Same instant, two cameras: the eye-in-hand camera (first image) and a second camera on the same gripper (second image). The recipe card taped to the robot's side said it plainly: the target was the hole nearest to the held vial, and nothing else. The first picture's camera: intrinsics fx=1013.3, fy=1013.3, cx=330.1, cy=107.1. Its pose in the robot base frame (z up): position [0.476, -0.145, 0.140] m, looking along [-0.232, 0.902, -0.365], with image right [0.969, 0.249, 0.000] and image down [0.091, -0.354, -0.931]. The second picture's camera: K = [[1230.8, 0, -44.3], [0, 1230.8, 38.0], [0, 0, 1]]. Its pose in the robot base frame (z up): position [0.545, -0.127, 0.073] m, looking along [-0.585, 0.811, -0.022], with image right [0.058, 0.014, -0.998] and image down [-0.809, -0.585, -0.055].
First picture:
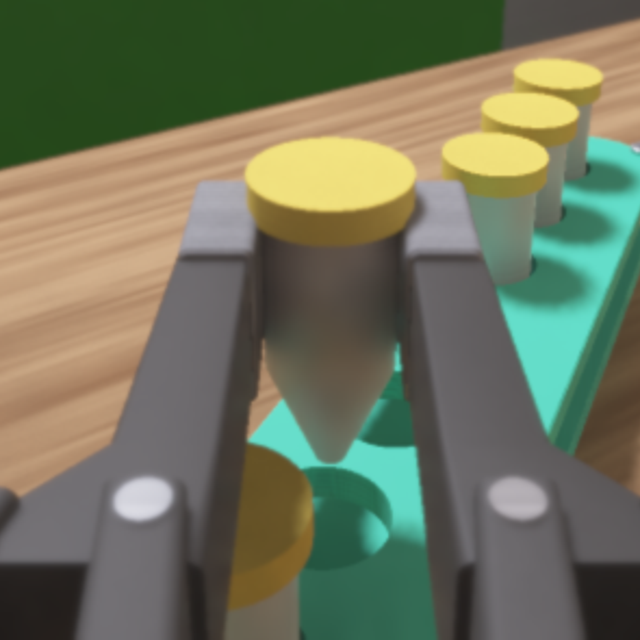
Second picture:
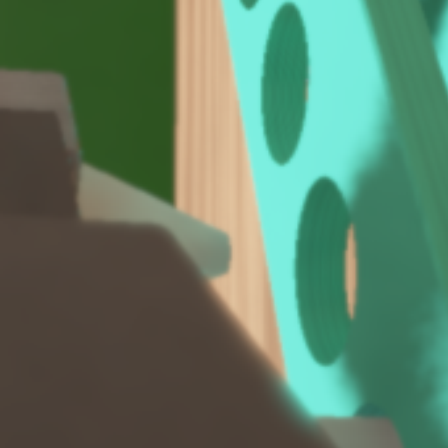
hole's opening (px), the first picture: (322,514)
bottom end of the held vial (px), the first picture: (330,453)
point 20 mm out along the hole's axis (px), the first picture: (322,406)
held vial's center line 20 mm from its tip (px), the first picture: (330,339)
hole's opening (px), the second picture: (322,269)
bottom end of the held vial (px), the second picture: (226,253)
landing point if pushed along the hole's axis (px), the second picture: (323,258)
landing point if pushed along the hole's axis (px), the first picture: (330,512)
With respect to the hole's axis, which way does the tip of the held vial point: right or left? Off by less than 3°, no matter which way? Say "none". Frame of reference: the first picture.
none
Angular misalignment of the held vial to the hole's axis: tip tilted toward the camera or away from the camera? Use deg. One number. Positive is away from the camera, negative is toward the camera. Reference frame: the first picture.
0
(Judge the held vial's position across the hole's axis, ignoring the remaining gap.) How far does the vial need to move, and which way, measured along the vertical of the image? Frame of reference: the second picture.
1.3 mm toward the bottom
